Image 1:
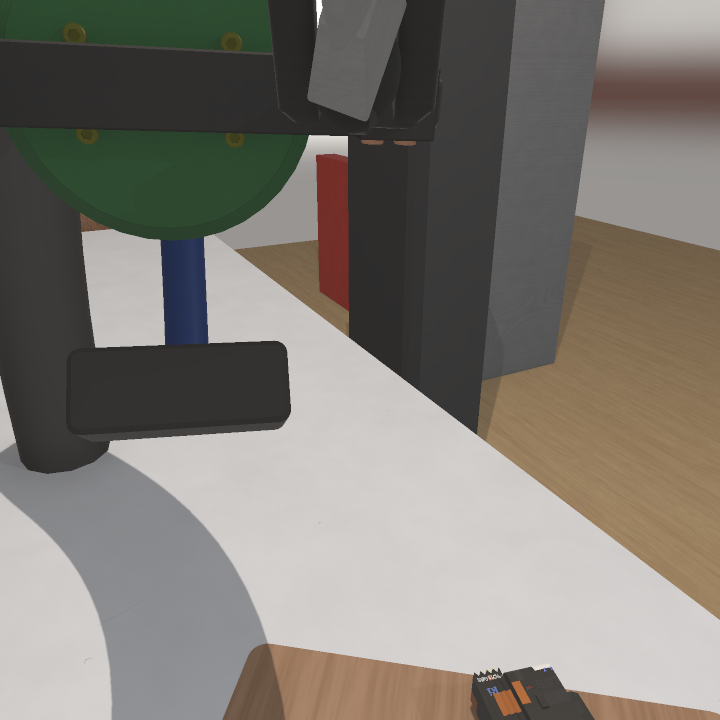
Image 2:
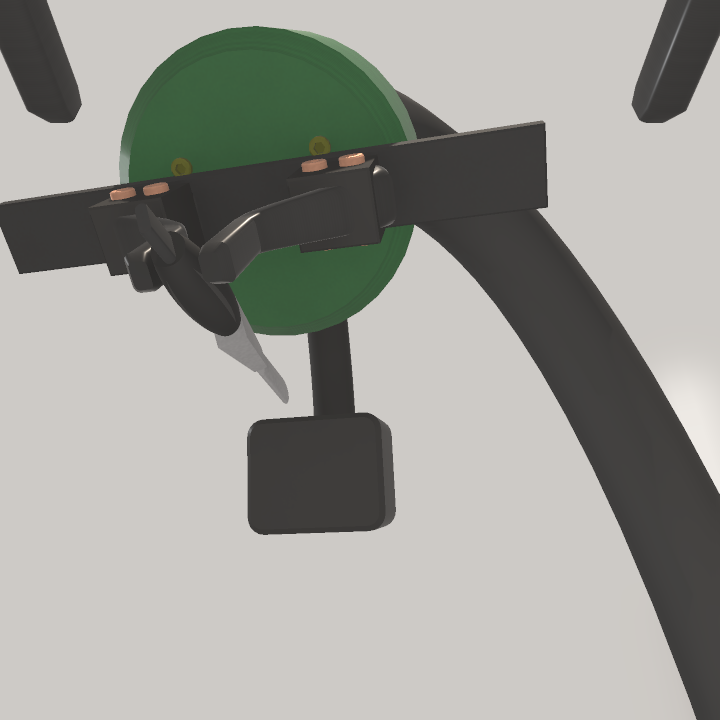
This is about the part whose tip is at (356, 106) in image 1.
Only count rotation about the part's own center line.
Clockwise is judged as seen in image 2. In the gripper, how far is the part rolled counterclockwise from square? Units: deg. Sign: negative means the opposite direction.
19
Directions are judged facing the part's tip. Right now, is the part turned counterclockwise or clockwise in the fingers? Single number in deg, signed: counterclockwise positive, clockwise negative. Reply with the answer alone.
19
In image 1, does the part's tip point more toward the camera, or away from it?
away
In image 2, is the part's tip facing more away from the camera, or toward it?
toward
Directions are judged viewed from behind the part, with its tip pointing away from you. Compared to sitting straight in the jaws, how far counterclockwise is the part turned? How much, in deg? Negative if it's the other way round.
-19
